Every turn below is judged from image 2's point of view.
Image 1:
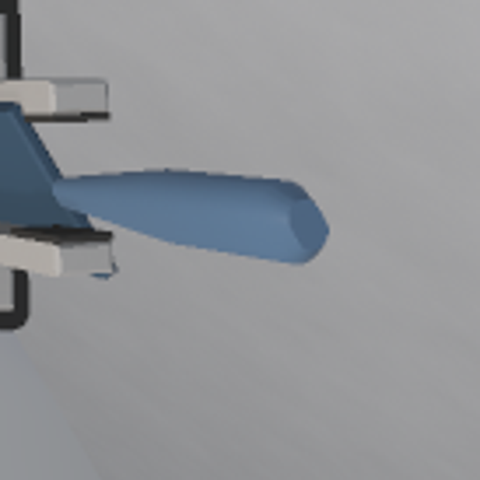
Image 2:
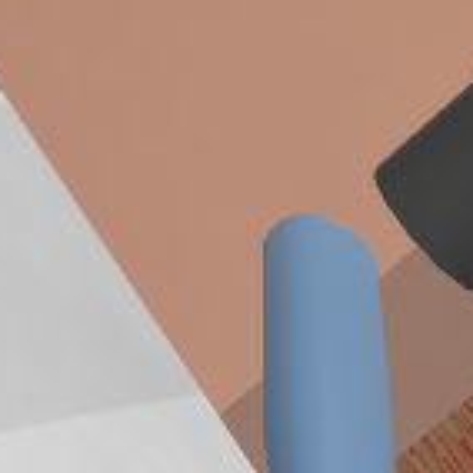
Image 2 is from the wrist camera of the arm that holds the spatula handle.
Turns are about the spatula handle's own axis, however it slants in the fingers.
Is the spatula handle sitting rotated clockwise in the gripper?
yes
